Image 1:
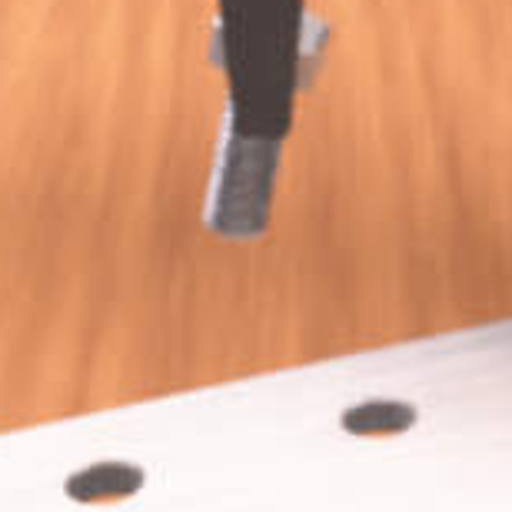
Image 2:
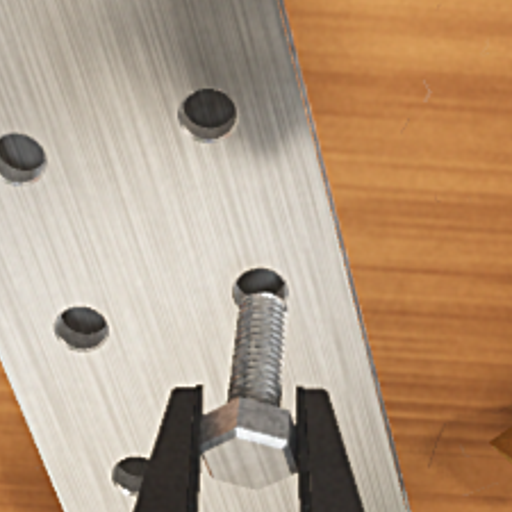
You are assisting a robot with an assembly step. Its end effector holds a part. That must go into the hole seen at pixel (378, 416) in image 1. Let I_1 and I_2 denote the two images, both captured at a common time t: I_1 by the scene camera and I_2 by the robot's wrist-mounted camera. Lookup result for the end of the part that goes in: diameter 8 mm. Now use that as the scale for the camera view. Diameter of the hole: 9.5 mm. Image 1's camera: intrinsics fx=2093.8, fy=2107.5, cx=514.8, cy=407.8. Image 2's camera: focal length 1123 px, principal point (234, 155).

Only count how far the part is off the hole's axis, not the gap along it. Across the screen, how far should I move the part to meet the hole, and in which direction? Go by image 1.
16.0 mm to the right

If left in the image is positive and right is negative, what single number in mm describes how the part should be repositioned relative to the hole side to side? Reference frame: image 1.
-16.0 mm

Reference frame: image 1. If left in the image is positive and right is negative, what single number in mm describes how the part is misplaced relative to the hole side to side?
+16.0 mm

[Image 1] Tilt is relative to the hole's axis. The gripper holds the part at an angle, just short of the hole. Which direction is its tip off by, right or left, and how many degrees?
Left, 15 degrees

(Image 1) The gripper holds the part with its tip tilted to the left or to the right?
The tip is tilted to the left.

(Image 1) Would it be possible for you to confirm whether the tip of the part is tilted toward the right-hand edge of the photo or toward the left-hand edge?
It is tilted toward the left-hand edge.

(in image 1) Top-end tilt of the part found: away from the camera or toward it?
The top end is tilted 5° toward the camera.
